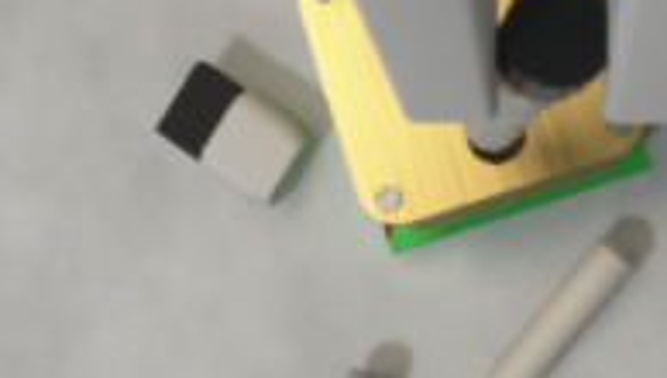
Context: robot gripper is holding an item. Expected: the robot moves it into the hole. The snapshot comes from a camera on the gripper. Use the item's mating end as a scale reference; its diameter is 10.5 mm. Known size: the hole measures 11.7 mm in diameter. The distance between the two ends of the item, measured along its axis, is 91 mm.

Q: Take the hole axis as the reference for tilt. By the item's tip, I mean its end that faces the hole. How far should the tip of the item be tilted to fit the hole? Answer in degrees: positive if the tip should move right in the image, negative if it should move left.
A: +7.2°
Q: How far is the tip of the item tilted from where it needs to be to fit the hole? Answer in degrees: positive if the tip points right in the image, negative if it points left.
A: -7.2°
